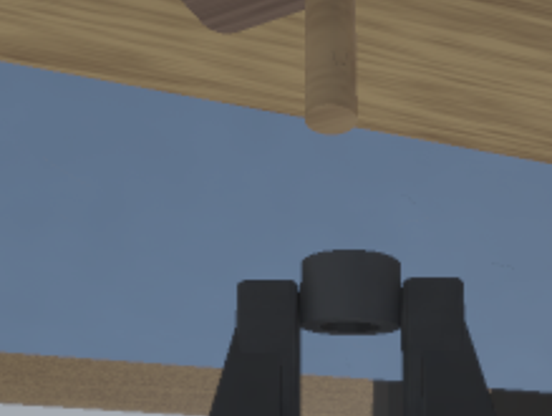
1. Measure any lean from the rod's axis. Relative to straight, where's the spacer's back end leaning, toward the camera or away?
It's leaning away from the camera.

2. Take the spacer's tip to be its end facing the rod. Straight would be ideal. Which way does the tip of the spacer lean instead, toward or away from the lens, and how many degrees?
Toward the lens, 6°

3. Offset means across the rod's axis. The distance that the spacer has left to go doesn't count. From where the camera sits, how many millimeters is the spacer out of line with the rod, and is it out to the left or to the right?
3 mm, to the right

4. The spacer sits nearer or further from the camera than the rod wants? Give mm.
Nearer, 1 mm.

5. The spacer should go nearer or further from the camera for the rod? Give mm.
Further, 1 mm.

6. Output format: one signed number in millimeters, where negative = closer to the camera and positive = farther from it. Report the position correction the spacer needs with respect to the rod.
1
